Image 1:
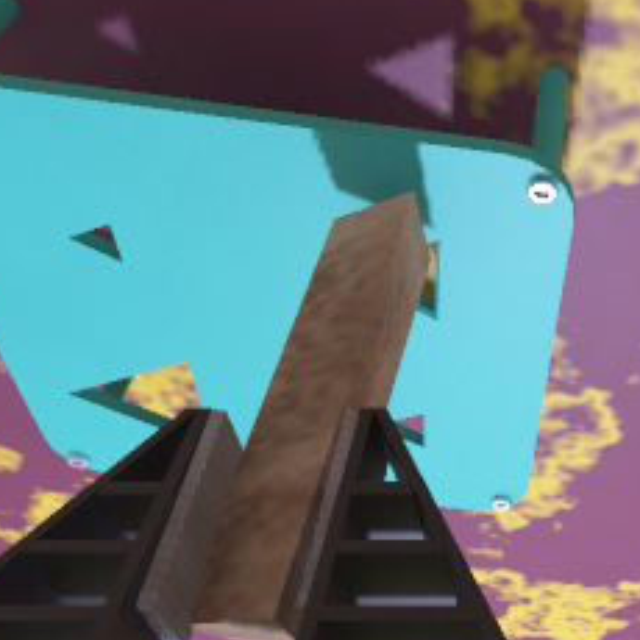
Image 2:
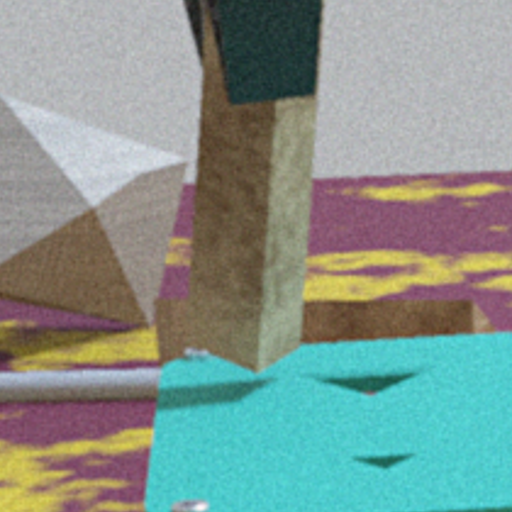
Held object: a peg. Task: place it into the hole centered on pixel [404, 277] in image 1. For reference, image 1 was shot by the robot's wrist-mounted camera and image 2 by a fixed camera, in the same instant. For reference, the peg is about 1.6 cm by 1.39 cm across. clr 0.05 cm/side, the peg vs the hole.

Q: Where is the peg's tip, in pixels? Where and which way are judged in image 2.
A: (247, 355)

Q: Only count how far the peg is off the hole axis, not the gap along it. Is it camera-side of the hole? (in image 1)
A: Yes.

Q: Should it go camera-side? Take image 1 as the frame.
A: No.

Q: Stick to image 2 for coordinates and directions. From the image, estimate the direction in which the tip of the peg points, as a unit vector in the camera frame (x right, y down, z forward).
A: [-0.09, 0.94, 0.32]

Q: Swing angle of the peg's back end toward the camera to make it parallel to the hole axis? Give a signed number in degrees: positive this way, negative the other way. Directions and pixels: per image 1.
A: 8

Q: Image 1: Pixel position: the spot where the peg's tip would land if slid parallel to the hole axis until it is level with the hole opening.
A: (398, 204)

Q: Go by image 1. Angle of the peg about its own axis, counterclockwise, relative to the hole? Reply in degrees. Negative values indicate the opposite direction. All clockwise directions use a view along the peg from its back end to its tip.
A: 8

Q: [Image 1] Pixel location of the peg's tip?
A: (393, 224)

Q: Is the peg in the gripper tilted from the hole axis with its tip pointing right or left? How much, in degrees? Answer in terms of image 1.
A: 3 deg right

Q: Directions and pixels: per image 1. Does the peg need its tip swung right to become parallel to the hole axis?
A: No

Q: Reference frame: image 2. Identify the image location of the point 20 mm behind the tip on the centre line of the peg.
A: (257, 212)

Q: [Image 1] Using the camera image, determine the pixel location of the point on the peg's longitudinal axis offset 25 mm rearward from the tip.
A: (346, 363)

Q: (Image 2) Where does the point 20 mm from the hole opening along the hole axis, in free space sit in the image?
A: (359, 235)

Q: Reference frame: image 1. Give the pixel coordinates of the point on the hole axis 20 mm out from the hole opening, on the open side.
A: (381, 371)

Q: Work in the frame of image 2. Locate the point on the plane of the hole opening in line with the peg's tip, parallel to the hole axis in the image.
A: (249, 387)

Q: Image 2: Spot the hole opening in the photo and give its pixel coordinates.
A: (368, 378)

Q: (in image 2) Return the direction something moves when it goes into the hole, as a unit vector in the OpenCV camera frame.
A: [0.05, 0.96, 0.26]

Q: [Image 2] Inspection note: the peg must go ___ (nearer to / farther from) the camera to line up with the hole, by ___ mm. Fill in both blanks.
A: Farther from, 1 mm

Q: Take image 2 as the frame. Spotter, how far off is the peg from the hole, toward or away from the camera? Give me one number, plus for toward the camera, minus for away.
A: +1 mm
